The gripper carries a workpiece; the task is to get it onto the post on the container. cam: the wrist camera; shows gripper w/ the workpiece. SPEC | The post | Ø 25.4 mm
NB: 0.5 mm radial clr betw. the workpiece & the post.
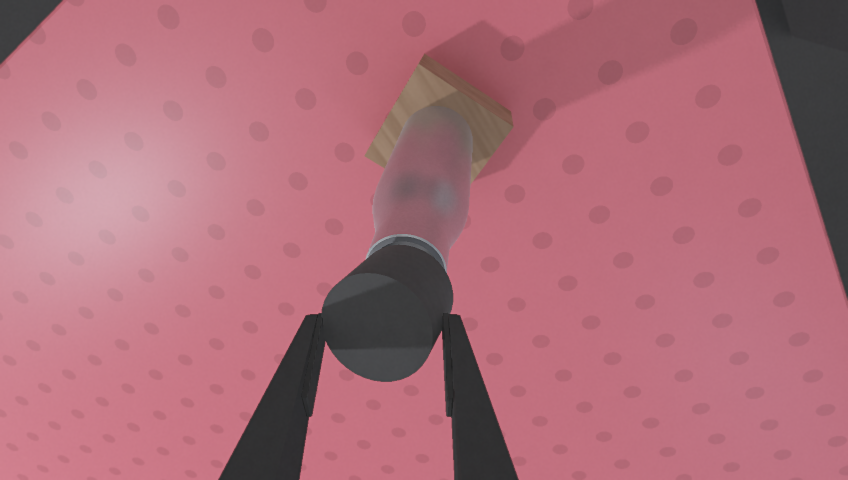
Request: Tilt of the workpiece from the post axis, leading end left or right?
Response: right
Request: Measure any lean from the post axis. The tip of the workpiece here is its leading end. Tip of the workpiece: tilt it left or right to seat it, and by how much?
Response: Left by 12°
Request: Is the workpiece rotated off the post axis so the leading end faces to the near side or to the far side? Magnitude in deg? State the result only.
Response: far side, 11°
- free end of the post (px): (405, 270)
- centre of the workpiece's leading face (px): (404, 292)
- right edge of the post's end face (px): (443, 279)
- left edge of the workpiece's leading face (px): (358, 277)
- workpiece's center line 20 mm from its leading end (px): (380, 322)
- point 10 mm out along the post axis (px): (400, 290)
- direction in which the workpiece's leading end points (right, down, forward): [0.27, -0.28, 0.92]
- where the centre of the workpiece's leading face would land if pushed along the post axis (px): (408, 273)
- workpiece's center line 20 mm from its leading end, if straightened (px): (393, 339)
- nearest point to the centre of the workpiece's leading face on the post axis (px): (400, 289)
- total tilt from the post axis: 16°
